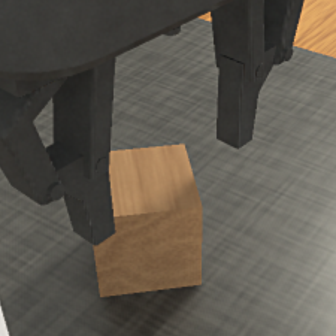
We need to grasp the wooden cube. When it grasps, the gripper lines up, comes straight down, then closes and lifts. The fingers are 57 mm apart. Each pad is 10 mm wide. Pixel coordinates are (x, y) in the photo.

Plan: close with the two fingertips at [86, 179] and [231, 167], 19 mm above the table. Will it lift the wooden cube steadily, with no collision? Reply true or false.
false
